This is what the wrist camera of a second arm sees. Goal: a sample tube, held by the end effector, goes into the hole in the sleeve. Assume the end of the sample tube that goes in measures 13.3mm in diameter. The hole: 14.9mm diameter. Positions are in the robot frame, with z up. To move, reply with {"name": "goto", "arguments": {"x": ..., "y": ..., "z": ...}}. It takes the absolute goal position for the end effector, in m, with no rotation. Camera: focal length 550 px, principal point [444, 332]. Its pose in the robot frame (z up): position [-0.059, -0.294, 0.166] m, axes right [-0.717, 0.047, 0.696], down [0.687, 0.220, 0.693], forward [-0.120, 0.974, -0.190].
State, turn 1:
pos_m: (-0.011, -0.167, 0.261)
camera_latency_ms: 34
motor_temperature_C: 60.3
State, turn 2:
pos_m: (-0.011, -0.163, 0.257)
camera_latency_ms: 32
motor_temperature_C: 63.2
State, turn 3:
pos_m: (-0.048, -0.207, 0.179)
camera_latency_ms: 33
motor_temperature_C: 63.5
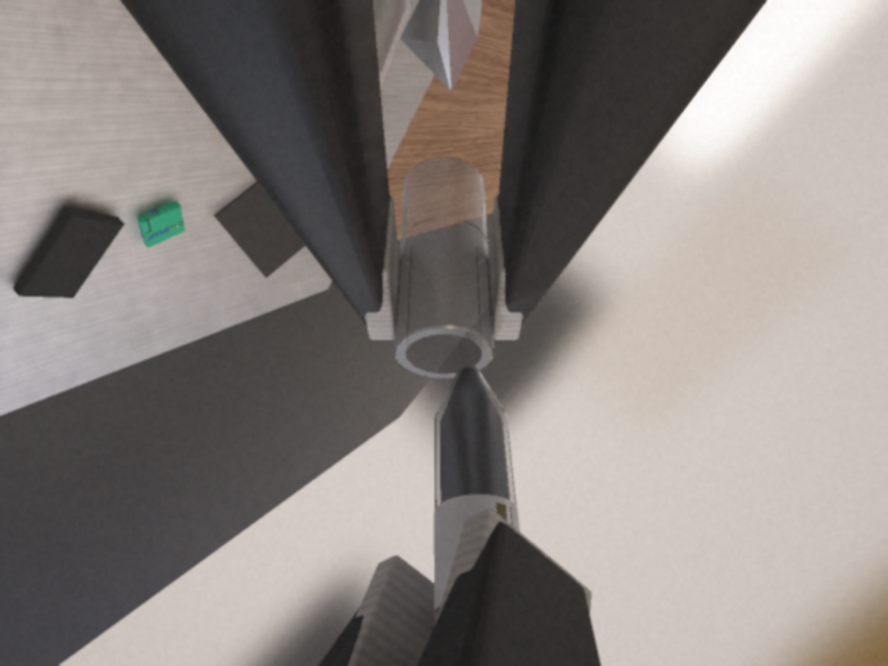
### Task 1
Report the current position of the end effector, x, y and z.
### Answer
(-0.048, -0.207, 0.179)
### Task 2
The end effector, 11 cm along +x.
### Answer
{"name": "goto", "arguments": {"x": 0.062, "y": -0.207, "z": 0.179}}
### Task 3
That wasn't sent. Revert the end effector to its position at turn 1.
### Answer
{"name": "goto", "arguments": {"x": -0.011, "y": -0.167, "z": 0.261}}
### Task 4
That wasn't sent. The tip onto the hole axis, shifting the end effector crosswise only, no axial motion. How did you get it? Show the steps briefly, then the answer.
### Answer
Now at (-0.048, -0.207, 0.179)
Move by (0.003, -0.001, -0.003)
x: -0.048 + 0.003 = -0.045
y: -0.207 - 0.001 = -0.208
z: 0.179 - 0.003 = 0.176
=> {"name": "goto", "arguments": {"x": -0.045, "y": -0.208, "z": 0.176}}
